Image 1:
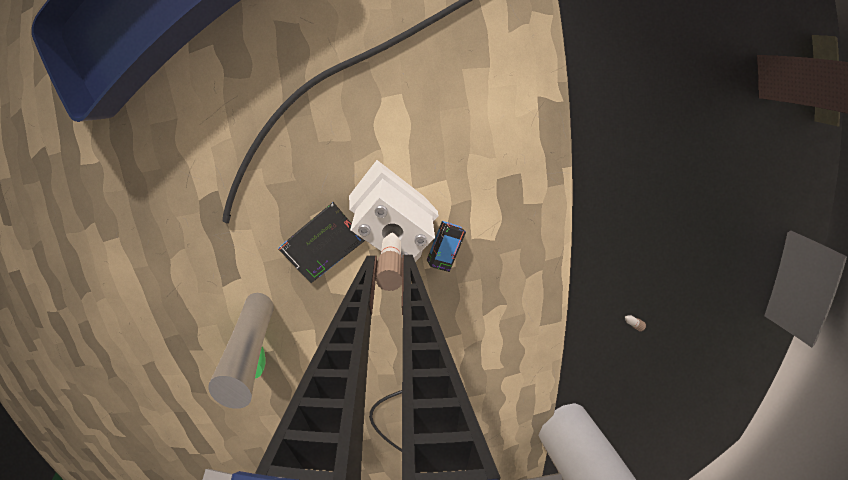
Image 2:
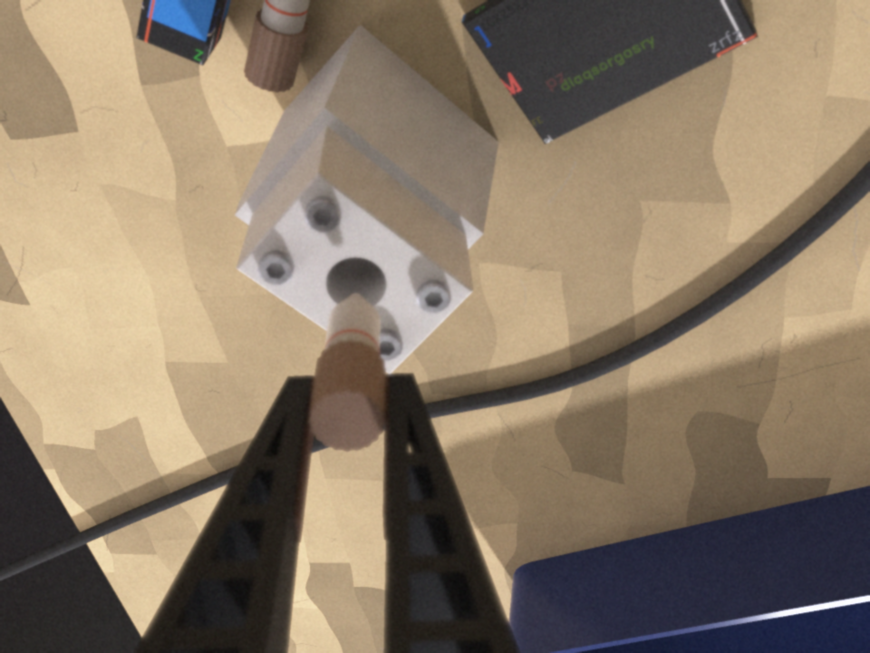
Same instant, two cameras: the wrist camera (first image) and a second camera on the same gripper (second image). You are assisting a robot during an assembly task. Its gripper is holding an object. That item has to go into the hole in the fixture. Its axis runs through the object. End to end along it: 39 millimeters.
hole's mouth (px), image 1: (392, 233)
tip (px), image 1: (392, 234)
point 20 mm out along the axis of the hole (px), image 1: (391, 254)
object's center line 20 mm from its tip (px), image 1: (390, 256)
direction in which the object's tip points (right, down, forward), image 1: [-0.04, -0.52, 0.85]
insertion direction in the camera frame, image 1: [-0.04, -0.52, 0.85]
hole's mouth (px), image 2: (356, 284)
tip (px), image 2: (355, 298)
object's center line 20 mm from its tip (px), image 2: (351, 356)
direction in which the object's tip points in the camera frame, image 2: [-0.04, -0.52, 0.85]
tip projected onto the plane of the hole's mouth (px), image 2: (356, 289)
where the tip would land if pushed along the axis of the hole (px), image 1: (392, 231)
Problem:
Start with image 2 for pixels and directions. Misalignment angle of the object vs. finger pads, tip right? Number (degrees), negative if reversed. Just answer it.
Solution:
-0.1
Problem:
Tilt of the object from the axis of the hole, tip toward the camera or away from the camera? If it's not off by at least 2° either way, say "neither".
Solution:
neither
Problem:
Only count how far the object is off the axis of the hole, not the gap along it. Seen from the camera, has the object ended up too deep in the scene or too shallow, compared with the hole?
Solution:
Too deep
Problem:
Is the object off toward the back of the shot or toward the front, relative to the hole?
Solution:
Toward the back
